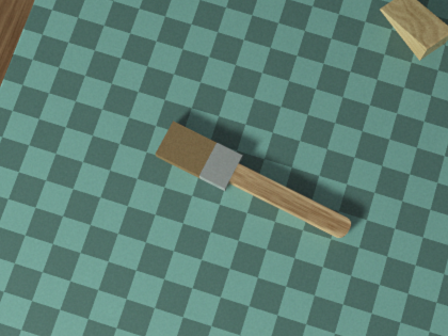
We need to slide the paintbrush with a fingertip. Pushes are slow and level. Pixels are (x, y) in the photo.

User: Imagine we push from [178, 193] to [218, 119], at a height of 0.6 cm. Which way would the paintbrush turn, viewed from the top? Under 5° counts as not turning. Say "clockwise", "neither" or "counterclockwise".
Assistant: clockwise
